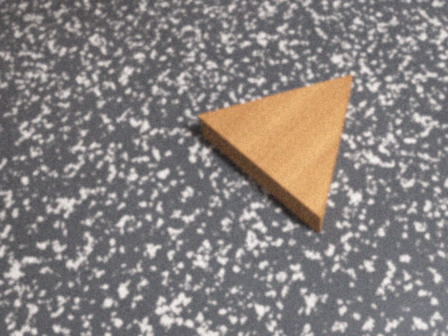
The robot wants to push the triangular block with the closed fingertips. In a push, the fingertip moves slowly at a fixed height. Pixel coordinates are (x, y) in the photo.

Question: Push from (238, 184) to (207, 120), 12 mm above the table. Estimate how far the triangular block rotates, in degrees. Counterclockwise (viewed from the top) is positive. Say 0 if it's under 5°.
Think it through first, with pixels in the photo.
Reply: In the photo, it goes mostly up.
The center of mass is at (290, 142). Projected to the push's height, it's at (290, 137).
The push's line passes left of the center of mass.
Pushing up, left of the center of mass, turns it clockwise.
Answer: -10
